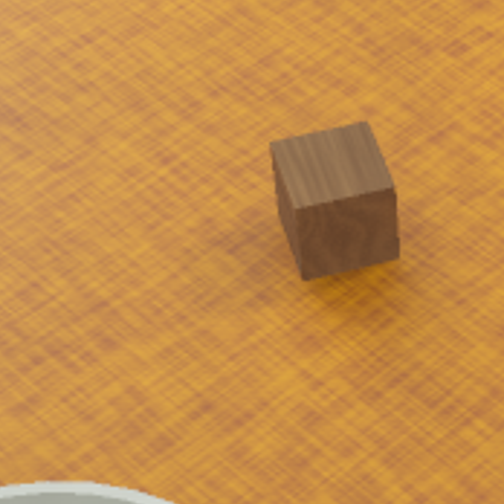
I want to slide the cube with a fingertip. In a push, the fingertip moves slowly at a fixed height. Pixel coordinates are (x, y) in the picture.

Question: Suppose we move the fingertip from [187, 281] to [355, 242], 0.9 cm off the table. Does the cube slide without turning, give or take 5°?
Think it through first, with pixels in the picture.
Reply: In the picture, it goes mostly right.
The center of mass is at [335, 200]. Projected to the push's height, it's at [336, 212].
The push's line passes below the center of mass.
Pushing right, below the center of mass, turns it counterclockwise.
Answer: No
